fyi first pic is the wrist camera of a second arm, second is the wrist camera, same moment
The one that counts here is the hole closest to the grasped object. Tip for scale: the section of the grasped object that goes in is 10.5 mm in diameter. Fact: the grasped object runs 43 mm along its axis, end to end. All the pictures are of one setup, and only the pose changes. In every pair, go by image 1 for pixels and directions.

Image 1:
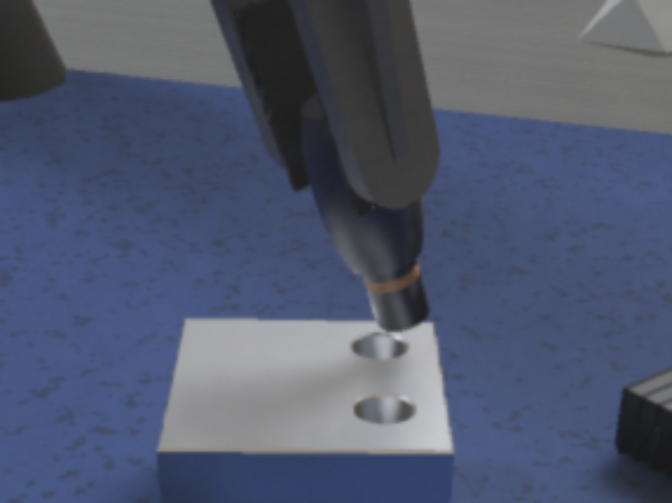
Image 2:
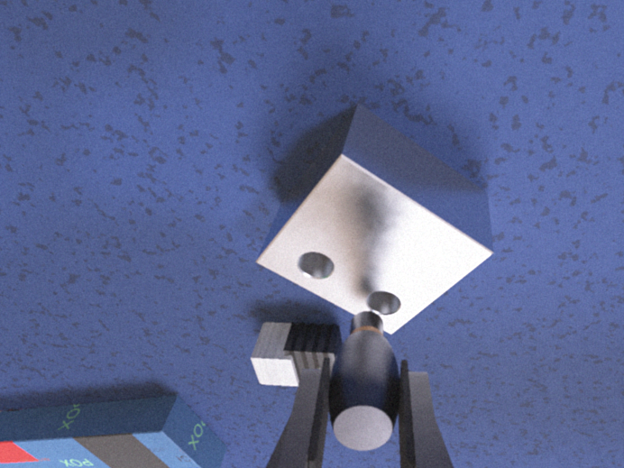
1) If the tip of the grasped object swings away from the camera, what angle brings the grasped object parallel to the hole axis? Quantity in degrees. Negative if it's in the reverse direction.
-6
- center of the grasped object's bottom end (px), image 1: (403, 317)
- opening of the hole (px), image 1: (379, 345)
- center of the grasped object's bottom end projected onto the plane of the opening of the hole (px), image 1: (402, 351)

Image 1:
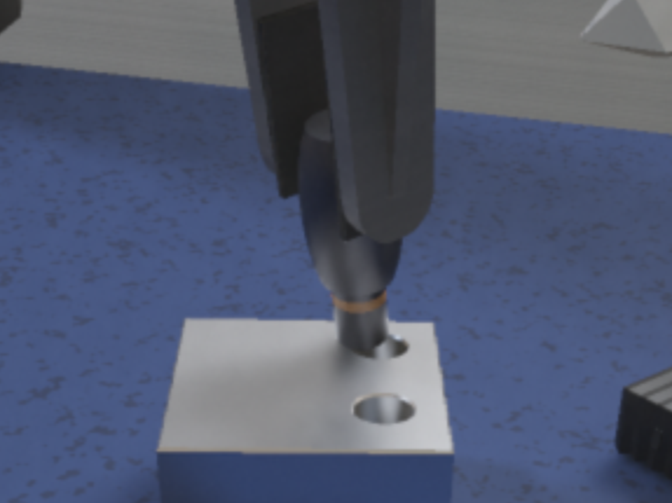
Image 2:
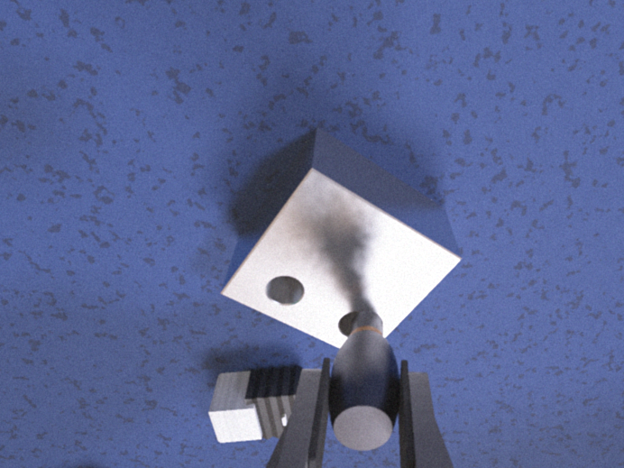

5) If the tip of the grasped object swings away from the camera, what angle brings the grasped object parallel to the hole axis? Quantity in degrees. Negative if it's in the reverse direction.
-8
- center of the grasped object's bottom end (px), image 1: (362, 336)
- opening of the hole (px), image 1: (379, 345)
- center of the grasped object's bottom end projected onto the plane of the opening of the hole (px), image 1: (362, 340)

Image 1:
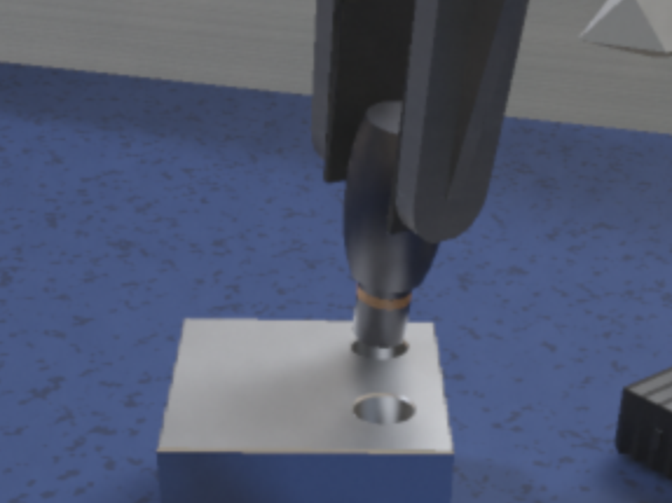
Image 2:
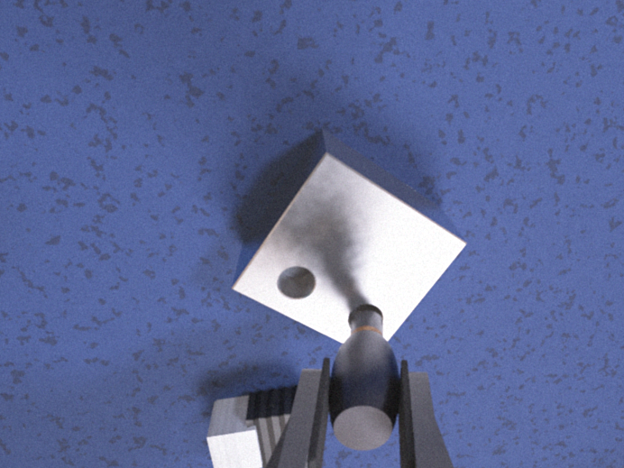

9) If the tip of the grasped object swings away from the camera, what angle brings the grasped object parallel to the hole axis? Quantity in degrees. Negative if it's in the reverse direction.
-7
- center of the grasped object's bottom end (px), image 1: (379, 334)
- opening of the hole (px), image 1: (379, 345)
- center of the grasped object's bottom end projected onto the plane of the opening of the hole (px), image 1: (378, 345)
